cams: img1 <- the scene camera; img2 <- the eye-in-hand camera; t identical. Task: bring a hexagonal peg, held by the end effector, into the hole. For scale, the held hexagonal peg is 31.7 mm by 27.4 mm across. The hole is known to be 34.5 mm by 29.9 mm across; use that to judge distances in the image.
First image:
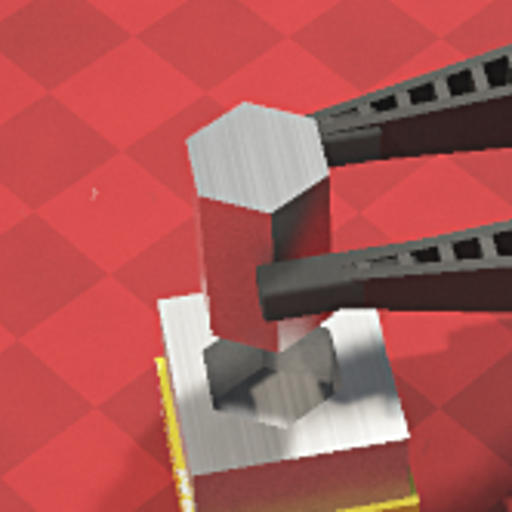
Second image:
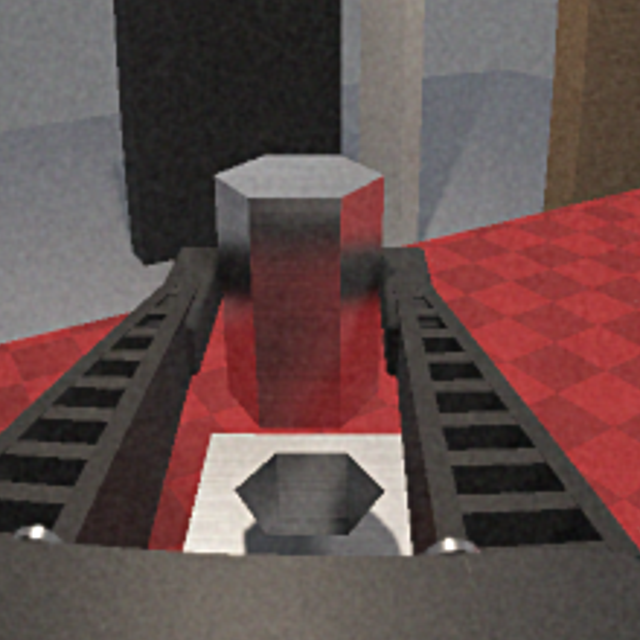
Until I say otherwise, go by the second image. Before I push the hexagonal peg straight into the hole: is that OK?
Yes. It's lined up and straight, so slide it straight in.

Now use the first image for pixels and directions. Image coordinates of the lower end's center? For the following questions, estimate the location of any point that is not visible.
(266, 297)

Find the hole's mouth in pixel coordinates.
(272, 368)

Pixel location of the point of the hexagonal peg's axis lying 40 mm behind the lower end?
(258, 178)

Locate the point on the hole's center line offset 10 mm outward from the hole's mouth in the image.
(270, 341)

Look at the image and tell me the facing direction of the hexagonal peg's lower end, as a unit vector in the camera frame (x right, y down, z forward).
[-0.03, 0.66, 0.75]

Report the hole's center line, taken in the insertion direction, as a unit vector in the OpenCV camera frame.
[-0.03, 0.66, 0.75]

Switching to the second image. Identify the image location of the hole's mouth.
(309, 491)

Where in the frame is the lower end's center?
(303, 391)

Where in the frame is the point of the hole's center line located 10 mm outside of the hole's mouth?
(308, 456)

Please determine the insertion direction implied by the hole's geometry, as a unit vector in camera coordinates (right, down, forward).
[-0.01, 0.92, 0.39]

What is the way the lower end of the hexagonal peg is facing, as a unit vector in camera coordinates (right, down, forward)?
[-0.01, 0.92, 0.38]

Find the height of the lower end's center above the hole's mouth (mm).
26.8 mm

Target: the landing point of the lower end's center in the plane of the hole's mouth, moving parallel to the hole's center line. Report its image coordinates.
(306, 490)

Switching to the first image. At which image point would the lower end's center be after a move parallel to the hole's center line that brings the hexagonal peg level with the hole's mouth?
(271, 371)
